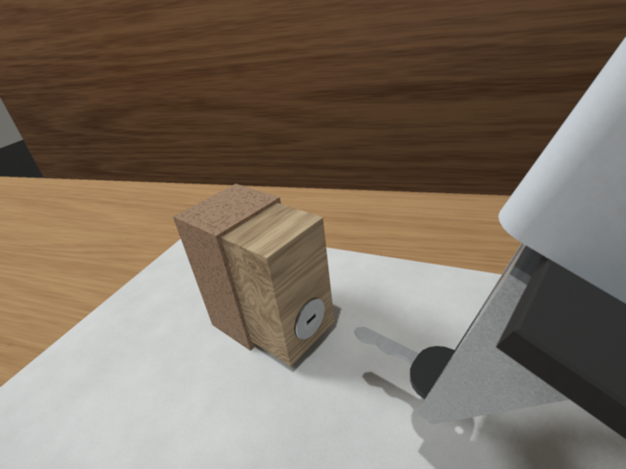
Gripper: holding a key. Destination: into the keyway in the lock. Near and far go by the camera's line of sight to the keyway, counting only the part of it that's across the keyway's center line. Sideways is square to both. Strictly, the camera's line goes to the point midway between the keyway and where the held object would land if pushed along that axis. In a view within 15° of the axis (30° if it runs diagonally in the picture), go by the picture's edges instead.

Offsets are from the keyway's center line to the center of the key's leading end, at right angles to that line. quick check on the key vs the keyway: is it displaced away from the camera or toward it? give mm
toward the camera, 16.4 mm
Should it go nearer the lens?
No
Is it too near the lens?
Yes
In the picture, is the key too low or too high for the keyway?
It's too high in the picture.
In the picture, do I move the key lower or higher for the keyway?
Move it lower in the picture.
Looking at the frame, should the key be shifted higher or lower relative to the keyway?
Lower
